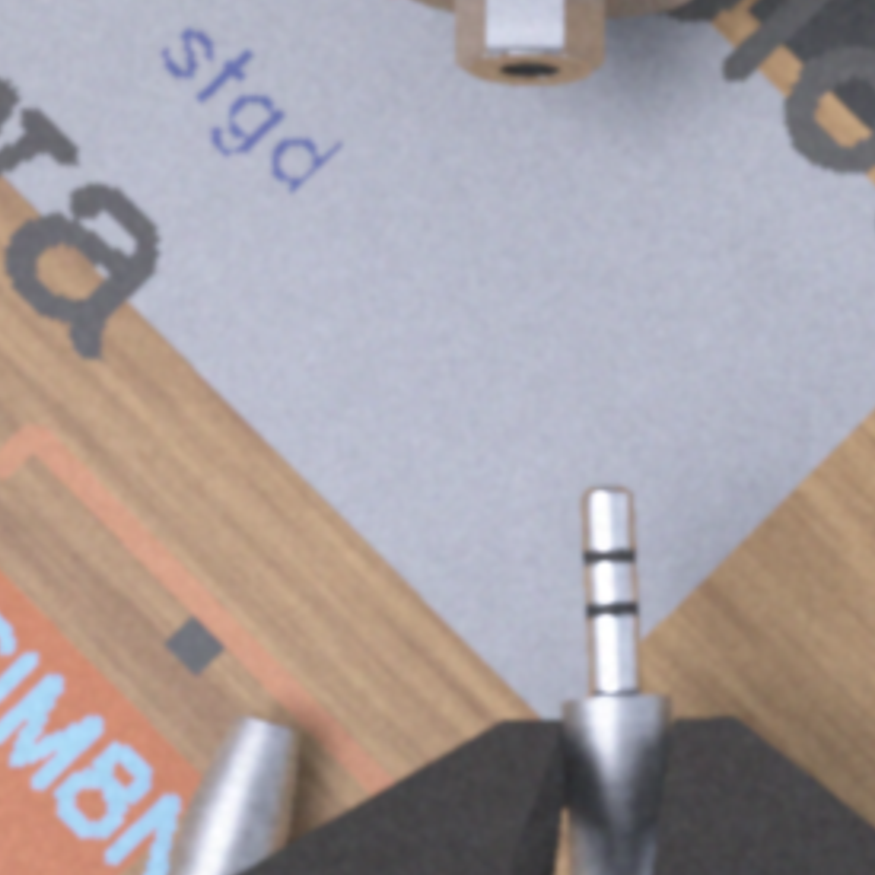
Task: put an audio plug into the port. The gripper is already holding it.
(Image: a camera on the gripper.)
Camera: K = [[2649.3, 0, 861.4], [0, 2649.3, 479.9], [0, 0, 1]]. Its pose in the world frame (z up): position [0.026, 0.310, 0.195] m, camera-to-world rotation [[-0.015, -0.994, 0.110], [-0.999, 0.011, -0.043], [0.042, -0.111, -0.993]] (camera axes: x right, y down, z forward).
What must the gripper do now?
Swing the audio plug's tail end 2° left, pivoting on its tip. Move the audio plug 5.1 mm left and 2.6 mm to the far side. Then guide it straight in.

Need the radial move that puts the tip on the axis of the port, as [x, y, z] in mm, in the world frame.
[0.0, 5.2, -2.3]

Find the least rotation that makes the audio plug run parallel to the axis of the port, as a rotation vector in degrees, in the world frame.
[0, 0, -2]

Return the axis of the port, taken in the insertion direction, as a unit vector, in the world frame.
[1.00, 0.00, 0.00]
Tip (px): [606, 487]
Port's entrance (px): [529, 69]
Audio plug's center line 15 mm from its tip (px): [617, 713]
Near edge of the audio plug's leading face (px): [606, 485]
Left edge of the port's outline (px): [499, 69]
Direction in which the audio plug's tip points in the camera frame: [-0.06, -0.99, 0.11]

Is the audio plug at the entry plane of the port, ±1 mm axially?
No
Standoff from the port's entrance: 29.1 mm
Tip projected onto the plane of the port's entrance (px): [604, 60]
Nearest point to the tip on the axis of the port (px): [530, 492]
